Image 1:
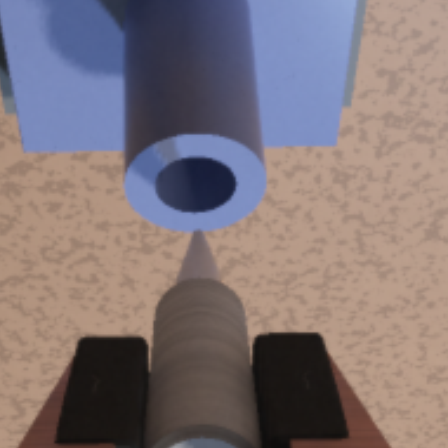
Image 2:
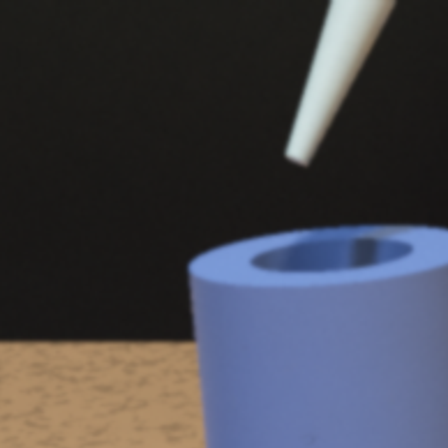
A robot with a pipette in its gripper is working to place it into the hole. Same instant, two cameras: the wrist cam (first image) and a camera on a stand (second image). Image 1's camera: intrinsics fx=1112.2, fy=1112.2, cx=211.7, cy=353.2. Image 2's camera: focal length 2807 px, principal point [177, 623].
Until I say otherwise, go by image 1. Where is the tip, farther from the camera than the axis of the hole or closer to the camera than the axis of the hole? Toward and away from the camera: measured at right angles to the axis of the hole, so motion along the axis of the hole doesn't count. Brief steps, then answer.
Image 1: tip at [198, 234], hole at [195, 185]
Image 2: tip at [296, 159], hole at [331, 255]
Let g be the gap along the axis, d the offset away from image 1's camera, and s the offset to the right in image 1
s ≈ 0.1 mm
In image 1 it looks 8.5 mm out along the axis: 0.74 g + 0.68 d = 8.5
In image 2 it looks 8.4 mm out along the axis: 0.98 g - 0.1 d - 0.16 s = 8.4
Solving: g = 8.9 mm, d = 2.8 mm
=> Farther

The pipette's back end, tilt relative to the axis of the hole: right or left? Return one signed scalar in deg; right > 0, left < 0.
-1

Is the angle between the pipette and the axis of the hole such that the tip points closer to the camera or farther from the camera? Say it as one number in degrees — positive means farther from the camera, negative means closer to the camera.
33
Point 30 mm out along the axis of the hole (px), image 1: [202, 323]
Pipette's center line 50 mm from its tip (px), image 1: [200, 345]
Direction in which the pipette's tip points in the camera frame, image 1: [-0.02, -0.39, 0.92]
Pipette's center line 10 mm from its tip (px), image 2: [340, 53]
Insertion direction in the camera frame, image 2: [0.09, 0.95, 0.31]
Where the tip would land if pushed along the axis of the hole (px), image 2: [304, 260]
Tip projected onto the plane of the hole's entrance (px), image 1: [196, 196]
